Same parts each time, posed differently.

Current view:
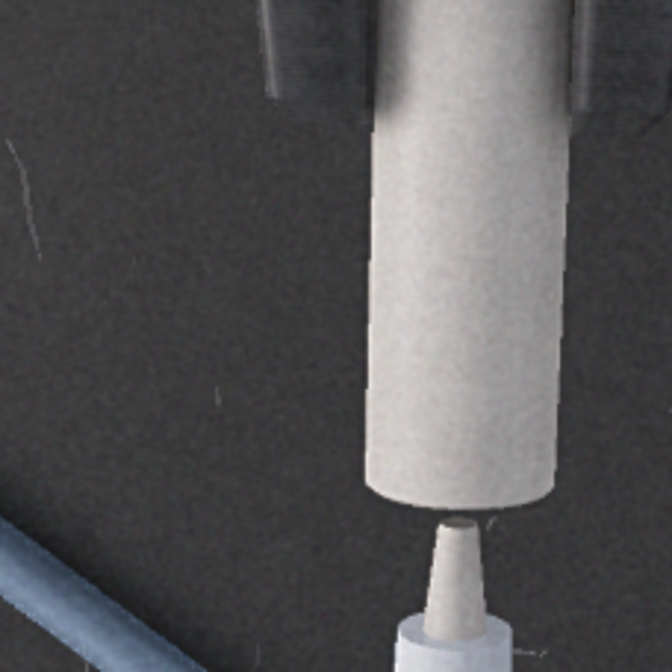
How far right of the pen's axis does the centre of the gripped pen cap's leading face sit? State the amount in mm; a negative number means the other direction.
0.0
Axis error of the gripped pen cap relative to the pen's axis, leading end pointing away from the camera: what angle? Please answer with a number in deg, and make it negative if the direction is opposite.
0
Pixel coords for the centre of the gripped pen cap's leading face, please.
(459, 483)
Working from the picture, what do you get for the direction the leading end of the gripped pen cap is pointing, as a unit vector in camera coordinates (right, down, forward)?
[-0.04, 0.98, 0.19]
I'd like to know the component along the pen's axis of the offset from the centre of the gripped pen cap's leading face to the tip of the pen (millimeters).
3.2 mm

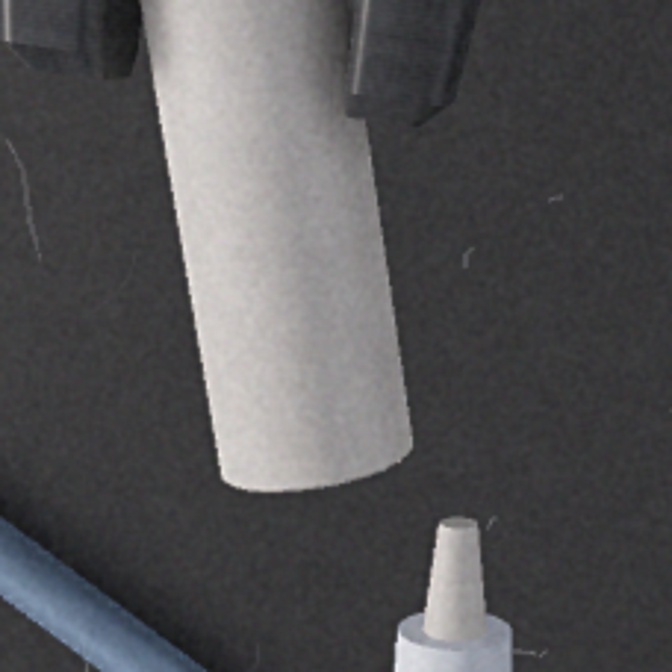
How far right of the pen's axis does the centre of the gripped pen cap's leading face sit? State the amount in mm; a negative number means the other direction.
-11.0
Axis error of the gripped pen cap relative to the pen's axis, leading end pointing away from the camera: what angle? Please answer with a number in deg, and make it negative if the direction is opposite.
1
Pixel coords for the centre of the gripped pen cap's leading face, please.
(318, 461)
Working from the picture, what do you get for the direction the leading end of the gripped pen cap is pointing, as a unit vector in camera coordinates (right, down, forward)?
[0.13, 0.97, 0.21]
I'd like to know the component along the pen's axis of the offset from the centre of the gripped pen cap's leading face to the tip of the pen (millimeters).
5.1 mm
